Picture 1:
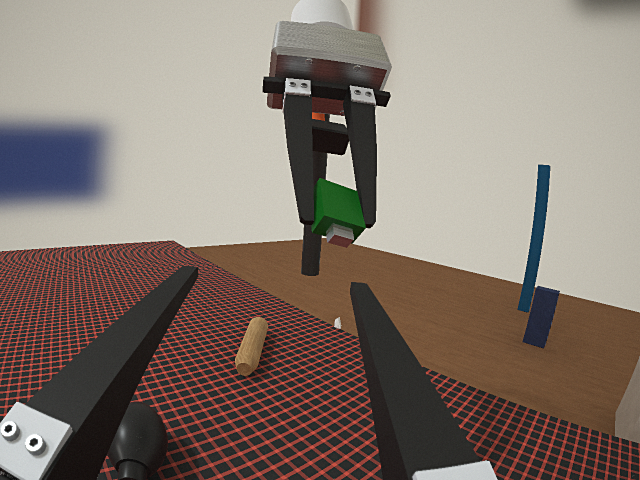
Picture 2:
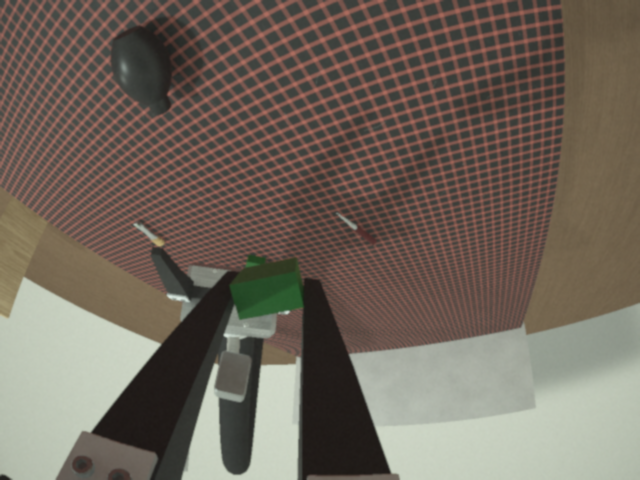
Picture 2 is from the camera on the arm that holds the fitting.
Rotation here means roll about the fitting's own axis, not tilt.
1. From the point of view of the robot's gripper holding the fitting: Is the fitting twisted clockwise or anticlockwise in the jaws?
Anticlockwise

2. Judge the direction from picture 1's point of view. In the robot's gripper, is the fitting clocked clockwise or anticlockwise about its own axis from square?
Clockwise

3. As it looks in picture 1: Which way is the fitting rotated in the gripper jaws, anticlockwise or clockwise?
Clockwise
